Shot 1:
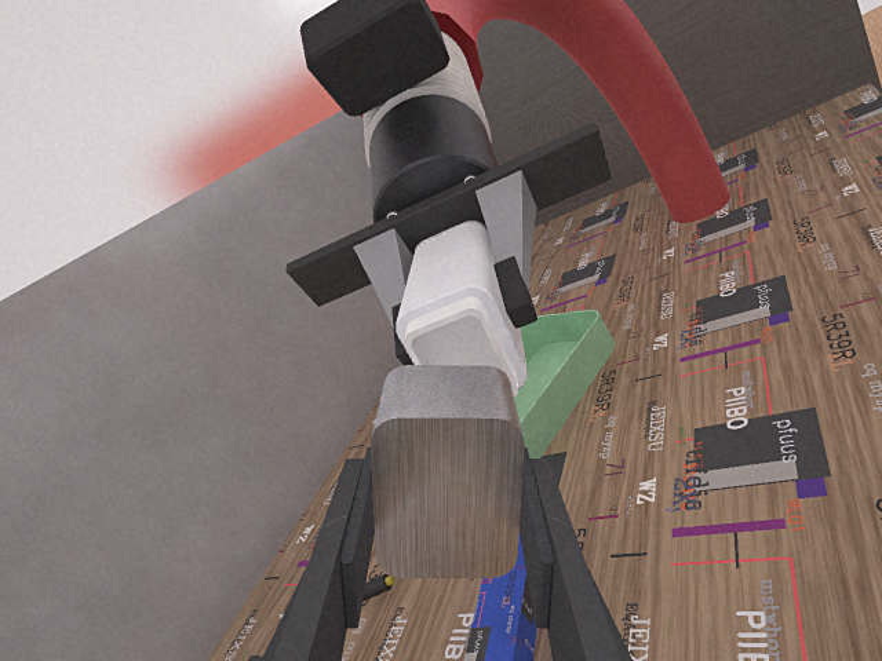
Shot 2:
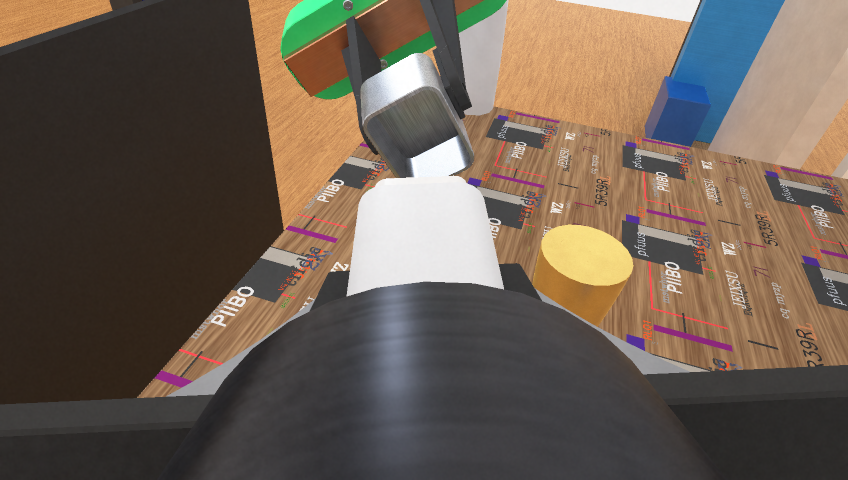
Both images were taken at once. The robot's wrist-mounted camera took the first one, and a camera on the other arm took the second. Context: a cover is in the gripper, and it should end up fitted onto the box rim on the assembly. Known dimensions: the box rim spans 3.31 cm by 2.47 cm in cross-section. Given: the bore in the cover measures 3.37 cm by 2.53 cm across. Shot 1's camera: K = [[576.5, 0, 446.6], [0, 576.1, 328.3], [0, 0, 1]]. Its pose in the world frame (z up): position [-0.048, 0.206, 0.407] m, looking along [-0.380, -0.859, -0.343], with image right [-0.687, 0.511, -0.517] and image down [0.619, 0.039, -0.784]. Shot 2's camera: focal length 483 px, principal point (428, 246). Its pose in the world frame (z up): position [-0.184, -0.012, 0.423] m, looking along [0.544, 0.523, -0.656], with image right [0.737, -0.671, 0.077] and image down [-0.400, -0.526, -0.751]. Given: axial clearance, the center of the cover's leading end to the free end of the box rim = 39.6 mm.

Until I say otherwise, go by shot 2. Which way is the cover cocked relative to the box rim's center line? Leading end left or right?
Right

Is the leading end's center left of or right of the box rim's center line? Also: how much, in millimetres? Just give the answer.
Right, 0.7 mm

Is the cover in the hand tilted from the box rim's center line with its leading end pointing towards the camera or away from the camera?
Away

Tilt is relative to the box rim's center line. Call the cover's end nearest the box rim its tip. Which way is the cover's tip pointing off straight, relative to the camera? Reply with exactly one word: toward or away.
away

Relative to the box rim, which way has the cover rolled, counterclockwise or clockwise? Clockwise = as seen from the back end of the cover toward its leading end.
Clockwise

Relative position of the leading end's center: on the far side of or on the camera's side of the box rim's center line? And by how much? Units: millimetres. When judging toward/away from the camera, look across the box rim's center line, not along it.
Camera's side, 5.3 mm

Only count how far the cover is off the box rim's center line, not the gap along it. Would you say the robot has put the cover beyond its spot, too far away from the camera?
No

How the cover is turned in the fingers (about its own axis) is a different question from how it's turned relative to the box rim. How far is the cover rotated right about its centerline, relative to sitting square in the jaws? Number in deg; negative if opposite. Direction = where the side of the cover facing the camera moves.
0

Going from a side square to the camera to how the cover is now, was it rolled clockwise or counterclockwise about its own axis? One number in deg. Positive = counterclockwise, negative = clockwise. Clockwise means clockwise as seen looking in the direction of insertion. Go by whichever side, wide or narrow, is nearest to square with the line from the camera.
-17
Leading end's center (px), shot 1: (447, 437)
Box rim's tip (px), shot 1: (462, 366)
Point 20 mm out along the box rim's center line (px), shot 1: (461, 405)
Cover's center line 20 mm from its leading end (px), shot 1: (447, 490)
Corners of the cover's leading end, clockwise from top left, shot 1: (383, 364), (511, 365), (505, 504), (388, 503)
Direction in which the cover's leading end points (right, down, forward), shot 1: [0.00, -0.34, 0.94]
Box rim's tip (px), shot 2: (422, 227)
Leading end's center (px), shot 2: (421, 144)
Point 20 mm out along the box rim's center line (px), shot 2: (420, 189)
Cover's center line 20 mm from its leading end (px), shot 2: (414, 114)
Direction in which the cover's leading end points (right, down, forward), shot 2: [0.13, 0.70, -0.71]
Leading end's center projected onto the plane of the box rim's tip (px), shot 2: (424, 212)
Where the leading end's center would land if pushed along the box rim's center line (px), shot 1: (452, 353)
